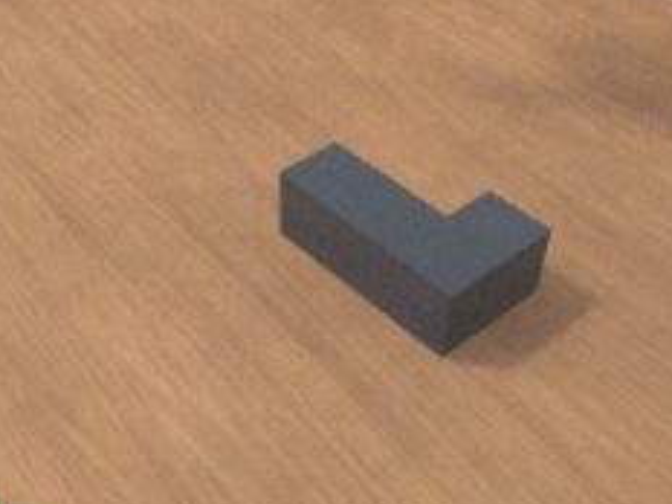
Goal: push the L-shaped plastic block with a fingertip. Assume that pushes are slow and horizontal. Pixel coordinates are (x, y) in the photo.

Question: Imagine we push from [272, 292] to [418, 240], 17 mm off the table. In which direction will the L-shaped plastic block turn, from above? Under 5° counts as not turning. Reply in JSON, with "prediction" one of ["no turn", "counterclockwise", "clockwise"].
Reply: {"prediction": "no turn"}

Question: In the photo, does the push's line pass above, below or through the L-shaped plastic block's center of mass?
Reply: Through it

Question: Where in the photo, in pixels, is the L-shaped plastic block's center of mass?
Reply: [408, 246]

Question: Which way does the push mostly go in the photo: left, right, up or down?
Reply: right
